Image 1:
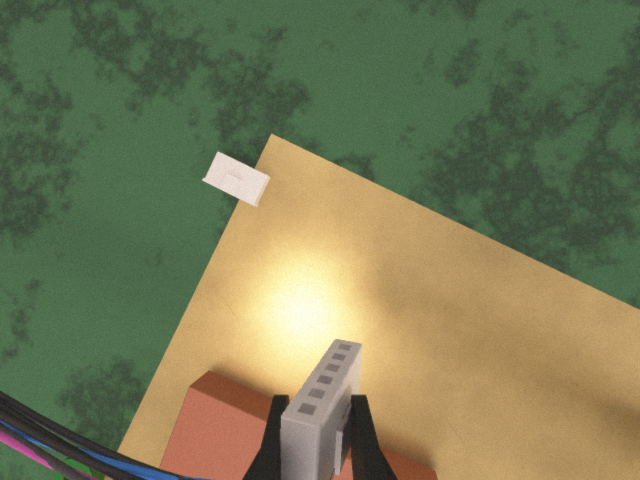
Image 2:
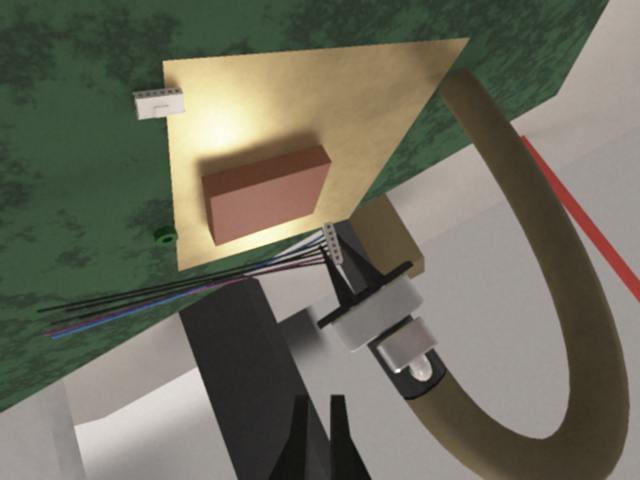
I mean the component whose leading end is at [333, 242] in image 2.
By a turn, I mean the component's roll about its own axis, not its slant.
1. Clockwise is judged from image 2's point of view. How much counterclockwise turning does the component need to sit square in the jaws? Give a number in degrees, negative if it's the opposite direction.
18.6
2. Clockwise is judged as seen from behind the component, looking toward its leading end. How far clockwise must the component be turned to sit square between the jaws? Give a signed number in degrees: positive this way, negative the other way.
18.6
